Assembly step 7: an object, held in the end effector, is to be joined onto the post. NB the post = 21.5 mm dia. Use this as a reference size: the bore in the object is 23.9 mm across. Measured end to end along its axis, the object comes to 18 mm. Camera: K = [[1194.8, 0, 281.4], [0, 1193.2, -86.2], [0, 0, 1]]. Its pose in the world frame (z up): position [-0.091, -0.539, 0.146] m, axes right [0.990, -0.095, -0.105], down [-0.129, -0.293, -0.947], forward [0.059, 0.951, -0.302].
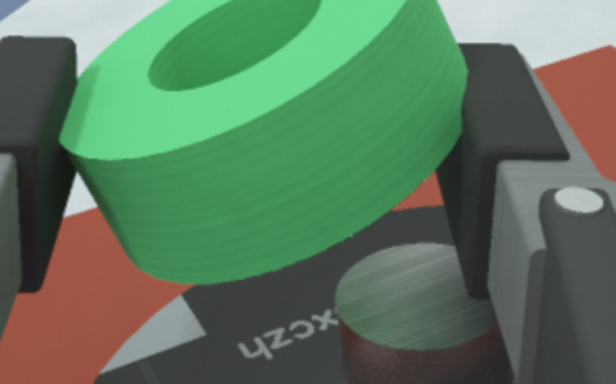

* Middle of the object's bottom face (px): [294, 150]
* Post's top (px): [421, 293]
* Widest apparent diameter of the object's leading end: 388 px
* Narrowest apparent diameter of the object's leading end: 180 px
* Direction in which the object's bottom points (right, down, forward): [0.42, 0.86, 0.29]
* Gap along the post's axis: 16 mm
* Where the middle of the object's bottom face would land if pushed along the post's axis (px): [306, 256]
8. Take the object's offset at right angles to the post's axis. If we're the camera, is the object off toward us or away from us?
away from us
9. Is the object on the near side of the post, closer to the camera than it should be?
No
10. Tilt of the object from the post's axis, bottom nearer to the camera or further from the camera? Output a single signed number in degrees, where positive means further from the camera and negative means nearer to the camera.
1
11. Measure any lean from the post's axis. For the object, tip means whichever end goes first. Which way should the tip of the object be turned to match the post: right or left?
Left
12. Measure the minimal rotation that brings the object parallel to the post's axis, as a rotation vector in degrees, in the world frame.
[1, 19, 0]
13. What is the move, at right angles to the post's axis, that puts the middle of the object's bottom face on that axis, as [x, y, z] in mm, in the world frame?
[13.1, -11.4, 0.0]
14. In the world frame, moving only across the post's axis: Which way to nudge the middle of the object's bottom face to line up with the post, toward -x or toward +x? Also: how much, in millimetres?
+x, 13 mm
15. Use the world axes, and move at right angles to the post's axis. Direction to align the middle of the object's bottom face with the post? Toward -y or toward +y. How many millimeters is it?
-y, 11 mm
